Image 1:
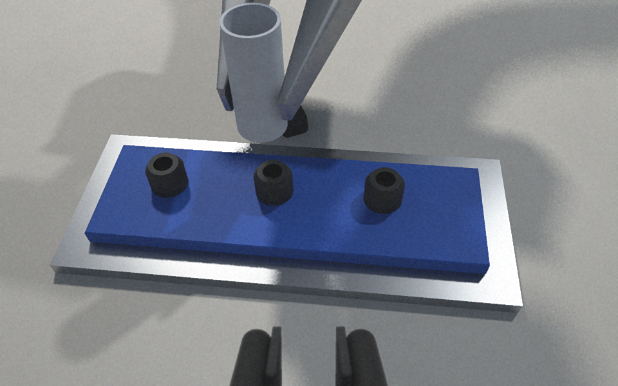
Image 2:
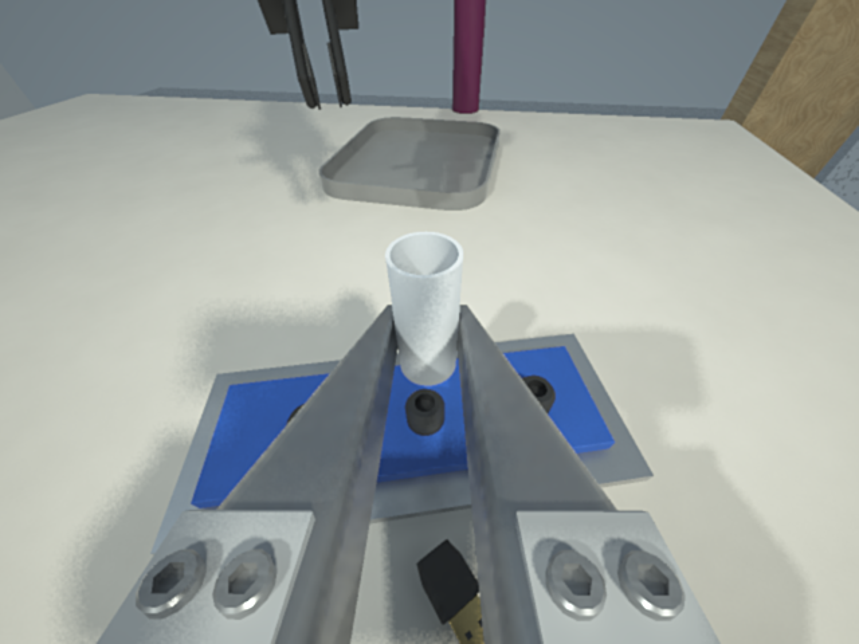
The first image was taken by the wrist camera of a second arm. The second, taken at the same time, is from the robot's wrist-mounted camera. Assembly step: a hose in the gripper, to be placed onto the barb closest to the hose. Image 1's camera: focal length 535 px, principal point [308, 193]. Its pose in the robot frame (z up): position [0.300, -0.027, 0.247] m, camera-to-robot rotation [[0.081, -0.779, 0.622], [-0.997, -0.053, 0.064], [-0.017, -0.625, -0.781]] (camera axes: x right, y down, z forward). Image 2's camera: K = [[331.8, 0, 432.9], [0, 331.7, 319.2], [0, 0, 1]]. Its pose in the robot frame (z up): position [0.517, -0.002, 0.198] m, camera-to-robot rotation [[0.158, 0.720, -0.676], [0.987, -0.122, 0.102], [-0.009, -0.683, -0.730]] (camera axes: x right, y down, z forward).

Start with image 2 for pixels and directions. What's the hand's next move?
Move the hose 2.0 mm left. Then push it straight on.
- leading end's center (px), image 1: [262, 125]
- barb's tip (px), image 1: [272, 171]
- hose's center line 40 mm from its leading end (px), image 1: [252, 37]
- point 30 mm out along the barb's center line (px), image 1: [267, 120]
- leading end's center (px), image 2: [428, 362]
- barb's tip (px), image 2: [424, 402]
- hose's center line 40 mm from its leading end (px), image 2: [425, 273]
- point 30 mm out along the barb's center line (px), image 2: [422, 359]
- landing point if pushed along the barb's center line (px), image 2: [429, 401]
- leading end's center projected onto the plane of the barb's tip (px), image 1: [267, 171]
